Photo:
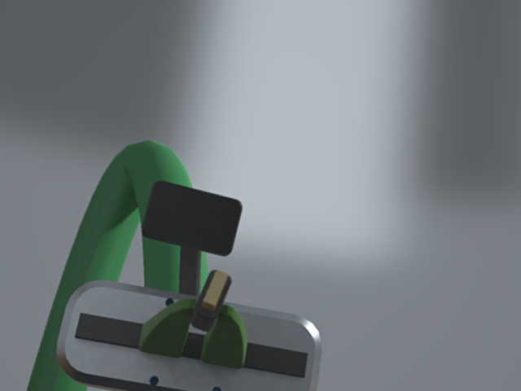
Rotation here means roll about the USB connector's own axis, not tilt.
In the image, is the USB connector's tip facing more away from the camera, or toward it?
toward
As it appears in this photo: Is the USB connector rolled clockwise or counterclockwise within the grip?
clockwise
